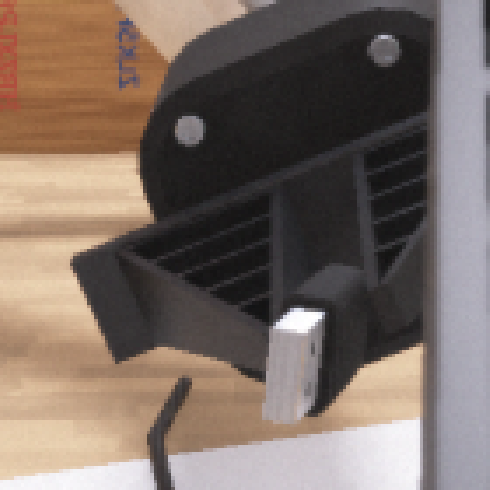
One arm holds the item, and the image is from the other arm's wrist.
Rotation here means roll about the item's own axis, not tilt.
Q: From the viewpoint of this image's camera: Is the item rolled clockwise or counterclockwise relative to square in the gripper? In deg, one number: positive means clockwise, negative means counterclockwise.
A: 30
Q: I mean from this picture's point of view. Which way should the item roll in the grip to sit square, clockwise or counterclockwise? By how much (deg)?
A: 30° counterclockwise
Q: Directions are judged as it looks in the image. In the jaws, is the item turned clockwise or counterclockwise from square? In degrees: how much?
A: 30° clockwise
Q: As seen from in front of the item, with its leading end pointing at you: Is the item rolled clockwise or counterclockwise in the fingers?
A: Clockwise
